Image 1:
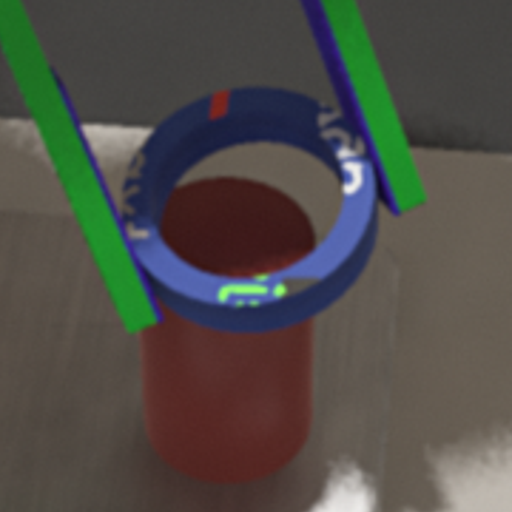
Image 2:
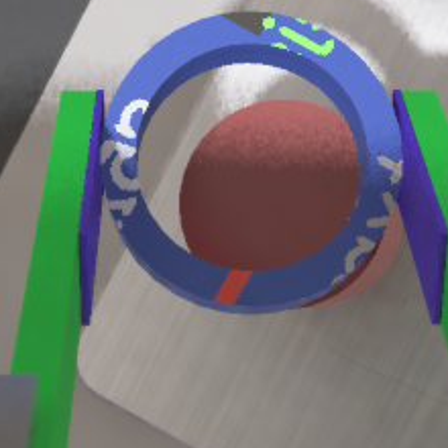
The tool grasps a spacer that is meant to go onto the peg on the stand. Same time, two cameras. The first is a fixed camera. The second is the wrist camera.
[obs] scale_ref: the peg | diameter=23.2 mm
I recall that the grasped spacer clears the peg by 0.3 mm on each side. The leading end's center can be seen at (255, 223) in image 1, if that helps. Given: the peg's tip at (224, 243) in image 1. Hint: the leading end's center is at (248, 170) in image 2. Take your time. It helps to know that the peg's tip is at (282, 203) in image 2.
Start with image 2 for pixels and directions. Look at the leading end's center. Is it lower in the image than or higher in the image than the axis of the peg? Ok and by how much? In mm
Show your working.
Leading end at (248, 170), peg at (282, 203)
Gap along the axis ≈ 5.8 mm
Pushed straight on, it lands at (256, 174)
Its miss has a component of 29.7 px up in the image
Scale that way ≈ 9.05 px/mm
Offset = 29.7 / 9.05 = 3.3 mm
So: higher, 3.3 mm
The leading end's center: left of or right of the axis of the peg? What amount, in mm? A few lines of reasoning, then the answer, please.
Leading end at (248, 170), peg at (282, 203)
Gap along the axis ≈ 5.8 mm
Pushed straight on, it lands at (256, 174)
Its miss has a component of 25.6 px left
Scale that way ≈ 8.99 px/mm
Offset = 25.6 / 8.99 = 2.8 mm
So: left, 2.8 mm
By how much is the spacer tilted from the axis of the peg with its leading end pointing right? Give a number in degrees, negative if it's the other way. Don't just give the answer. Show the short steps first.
Leading end at (248, 170)
10 mm back along its center line: (252, 149)
If it were straight, that would be at (233, 163)
The difference has a component of 18.7 px right
At about 9.85 px/mm, that's 18.7 / 9.85 = 1.9 mm
Its rear end leans asin(1.9 / 10) = 11° that way, so its leading end points left
So: -11
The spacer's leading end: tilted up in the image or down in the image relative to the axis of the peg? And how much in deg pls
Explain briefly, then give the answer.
Leading end at (248, 170)
10 mm back along its center line: (252, 149)
If it were straight, that would be at (233, 163)
The difference has a component of 13.5 px up in the image
At about 9.93 px/mm, that's 13.5 / 9.93 = 1.4 mm
Its rear end leans asin(1.4 / 10) = 8° that way, so its leading end points down in the image
So: down, 8°
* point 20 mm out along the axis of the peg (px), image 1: (222, 132)
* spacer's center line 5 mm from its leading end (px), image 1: (249, 203)
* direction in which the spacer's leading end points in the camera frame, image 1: [0.10, 0.50, 0.86]
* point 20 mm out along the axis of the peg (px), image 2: (256, 193)
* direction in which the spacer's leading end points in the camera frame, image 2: [0.00, 0.24, 0.97]
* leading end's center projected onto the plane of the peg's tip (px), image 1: (255, 254)
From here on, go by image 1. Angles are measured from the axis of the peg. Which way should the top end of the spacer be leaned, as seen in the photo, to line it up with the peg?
Right
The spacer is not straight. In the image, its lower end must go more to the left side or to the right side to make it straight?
left
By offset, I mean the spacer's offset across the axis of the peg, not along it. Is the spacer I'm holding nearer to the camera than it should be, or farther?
It's nearer than it should be.
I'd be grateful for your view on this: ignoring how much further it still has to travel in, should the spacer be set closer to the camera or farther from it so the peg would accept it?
farther
